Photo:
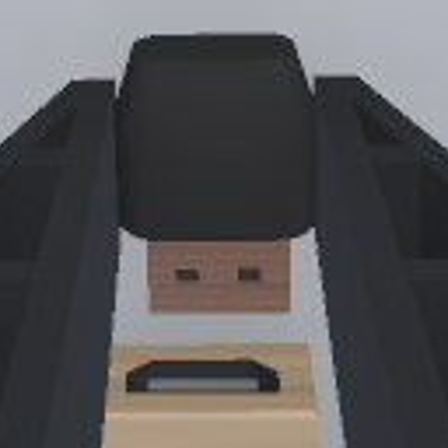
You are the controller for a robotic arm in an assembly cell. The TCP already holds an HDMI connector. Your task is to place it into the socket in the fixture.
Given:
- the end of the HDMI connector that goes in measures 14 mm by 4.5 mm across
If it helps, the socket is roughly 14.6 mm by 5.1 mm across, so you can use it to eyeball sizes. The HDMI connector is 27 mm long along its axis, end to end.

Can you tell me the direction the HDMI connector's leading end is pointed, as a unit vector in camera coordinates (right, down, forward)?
[0.04, 0.97, 0.22]
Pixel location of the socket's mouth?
(202, 376)
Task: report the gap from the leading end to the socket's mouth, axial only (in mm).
8.9 mm
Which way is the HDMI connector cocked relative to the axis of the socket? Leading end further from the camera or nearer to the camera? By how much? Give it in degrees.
0 degrees
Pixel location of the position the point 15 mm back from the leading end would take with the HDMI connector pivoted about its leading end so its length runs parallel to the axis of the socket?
(215, 163)
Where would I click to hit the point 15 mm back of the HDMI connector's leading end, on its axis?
(215, 163)
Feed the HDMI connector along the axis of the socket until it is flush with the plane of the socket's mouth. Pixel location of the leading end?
(221, 382)
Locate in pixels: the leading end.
(219, 302)
